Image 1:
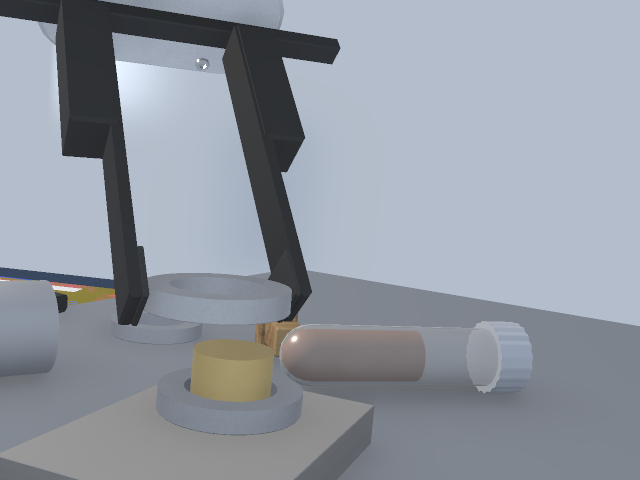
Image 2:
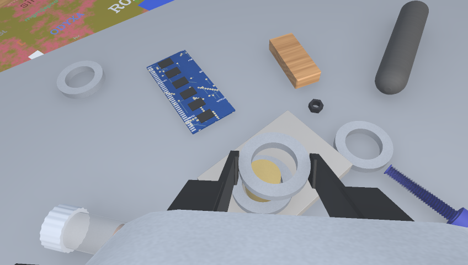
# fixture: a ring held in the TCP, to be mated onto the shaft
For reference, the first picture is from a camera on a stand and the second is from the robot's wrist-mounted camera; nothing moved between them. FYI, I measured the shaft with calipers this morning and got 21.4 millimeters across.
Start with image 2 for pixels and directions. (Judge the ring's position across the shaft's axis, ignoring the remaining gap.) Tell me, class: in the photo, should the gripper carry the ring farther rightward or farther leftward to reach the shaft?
It should carry it farther leftward.

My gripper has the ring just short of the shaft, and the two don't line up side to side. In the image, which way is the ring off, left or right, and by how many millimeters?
Right, 6 mm
